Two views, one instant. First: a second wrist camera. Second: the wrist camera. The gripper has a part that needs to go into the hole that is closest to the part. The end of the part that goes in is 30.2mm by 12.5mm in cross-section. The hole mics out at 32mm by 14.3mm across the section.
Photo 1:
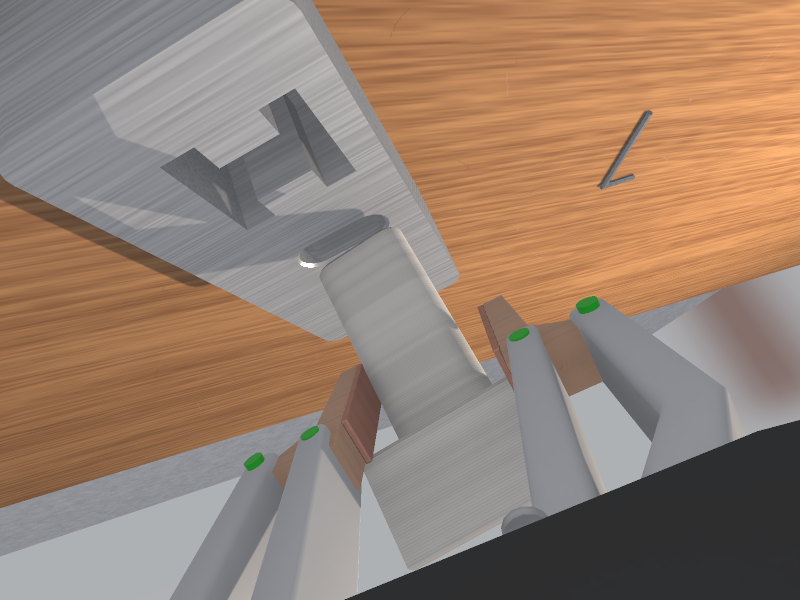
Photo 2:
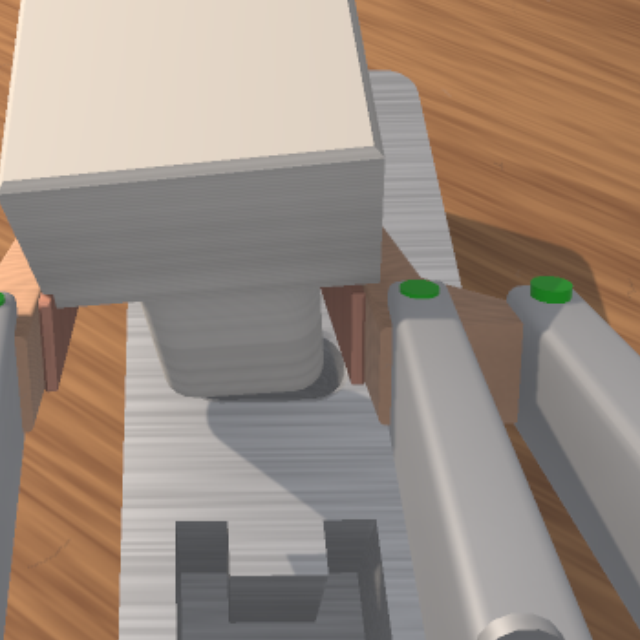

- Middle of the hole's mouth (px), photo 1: x=343, y=242
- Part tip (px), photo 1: x=359, y=252
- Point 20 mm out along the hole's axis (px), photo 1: x=363, y=292
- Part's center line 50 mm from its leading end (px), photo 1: x=432, y=388
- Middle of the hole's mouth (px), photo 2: x=264, y=363
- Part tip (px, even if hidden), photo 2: x=243, y=366
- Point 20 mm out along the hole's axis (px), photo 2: x=267, y=313
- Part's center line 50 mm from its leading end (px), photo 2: x=214, y=214
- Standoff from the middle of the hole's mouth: 9 mm
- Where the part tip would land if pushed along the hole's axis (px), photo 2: x=242, y=387
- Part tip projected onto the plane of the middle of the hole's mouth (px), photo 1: x=349, y=229
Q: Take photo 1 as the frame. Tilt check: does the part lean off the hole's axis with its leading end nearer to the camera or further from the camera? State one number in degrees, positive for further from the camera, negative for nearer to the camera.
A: 1
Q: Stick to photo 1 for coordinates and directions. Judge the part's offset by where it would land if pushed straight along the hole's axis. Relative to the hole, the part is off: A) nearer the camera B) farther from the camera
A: A
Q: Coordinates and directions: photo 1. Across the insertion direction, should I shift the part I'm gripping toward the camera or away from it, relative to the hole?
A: I should shift it away from the camera.
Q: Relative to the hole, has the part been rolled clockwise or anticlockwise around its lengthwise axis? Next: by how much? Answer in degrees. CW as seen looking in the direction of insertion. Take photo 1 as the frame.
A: 0°
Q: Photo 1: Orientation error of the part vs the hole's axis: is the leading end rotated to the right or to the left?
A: Left
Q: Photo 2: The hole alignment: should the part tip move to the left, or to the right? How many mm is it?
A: Right, 4 mm
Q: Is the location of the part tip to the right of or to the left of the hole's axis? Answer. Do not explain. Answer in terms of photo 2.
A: Left
